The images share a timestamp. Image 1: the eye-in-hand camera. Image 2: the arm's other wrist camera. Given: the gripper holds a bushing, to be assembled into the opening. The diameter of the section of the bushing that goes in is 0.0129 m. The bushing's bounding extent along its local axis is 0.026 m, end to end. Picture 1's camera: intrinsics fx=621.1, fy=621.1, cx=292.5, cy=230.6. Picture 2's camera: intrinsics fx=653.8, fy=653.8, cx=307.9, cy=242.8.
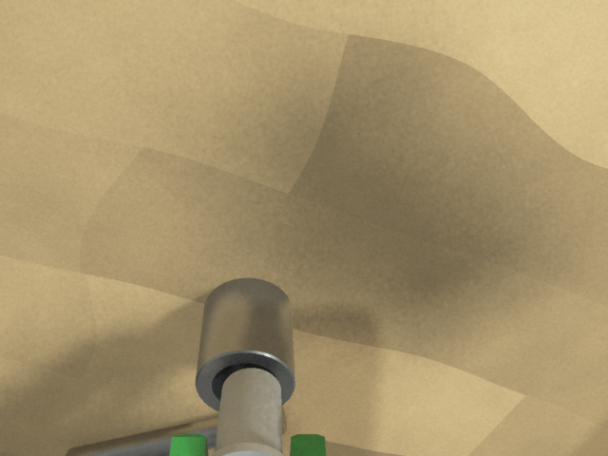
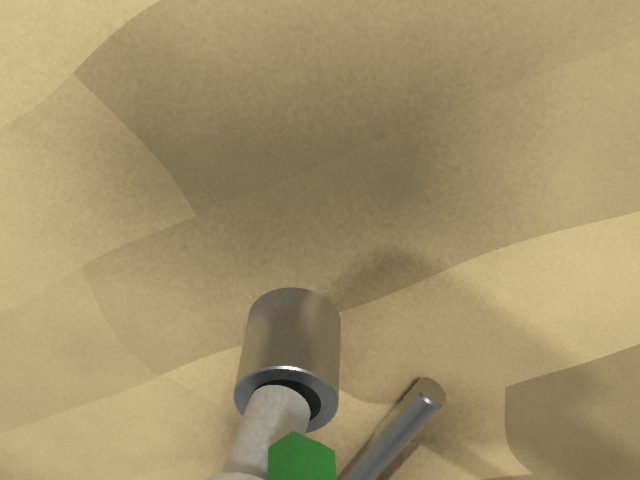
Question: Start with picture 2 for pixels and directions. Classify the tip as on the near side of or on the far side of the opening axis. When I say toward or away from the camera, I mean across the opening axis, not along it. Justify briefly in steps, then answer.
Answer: Picture 2: tip at (279, 408), opening at (285, 403)
Picture 1: tip at (251, 392), opening at (245, 386)
Let g be the gap along the axis, d the offset away from picture 2's camera, and s the offset to the right in picture 2
s ≈ -1.1 mm
In picture 2 it looks 1.2 mm out along the axis: 0.78 g + 0.62 d = 1.2
In picture 1 it looks 1.4 mm across the axis (right is positive): -0.79 d + 0.61 s = 1.4
Solving: g = 3.6 mm, d = -2.6 mm
=> near side

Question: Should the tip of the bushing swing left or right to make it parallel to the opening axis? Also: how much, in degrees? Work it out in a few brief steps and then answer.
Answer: Tip at (279, 408)
10 mm back along its center line: (267, 445)
If it were straight, that would be at (274, 450)
The difference has a component of 8.0 px left
At about 5.18 px/mm, that's 8.0 / 5.18 = 1.5 mm
Its rear end leans asin(1.5 / 10) = 9° that way, so its tip points right
=> left, 9°

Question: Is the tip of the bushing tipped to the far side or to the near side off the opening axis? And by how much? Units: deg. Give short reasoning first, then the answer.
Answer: If it were straight, the bushing would be seen about 52° from end-on
It's seen about 47° from end-on
Its rear end leans 52 - 47 = 5° to the near side, so its tip points to the far side
=> far side, 5°

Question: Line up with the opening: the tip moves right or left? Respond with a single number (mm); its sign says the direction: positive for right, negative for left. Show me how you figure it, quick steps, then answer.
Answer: Tip at (279, 408), opening at (285, 403)
Gap along the axis ≈ 3.6 mm
Pushed straight in, it lands at (281, 394)
Its miss has a component of 5.2 px left
Scale that way ≈ 4.74 px/mm
Offset = 5.2 / 4.74 = 1.1 mm
=> +1.1

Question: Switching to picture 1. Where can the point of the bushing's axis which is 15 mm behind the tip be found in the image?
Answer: (249, 442)

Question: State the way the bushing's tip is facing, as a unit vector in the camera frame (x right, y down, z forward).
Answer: [-0.03, -0.43, 0.90]

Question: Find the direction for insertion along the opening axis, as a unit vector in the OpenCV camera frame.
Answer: [-0.03, -0.58, 0.81]

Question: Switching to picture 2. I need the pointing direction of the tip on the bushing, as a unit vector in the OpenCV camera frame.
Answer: [0.20, -0.50, 0.84]

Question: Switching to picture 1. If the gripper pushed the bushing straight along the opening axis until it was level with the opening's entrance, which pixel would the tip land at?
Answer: (252, 379)
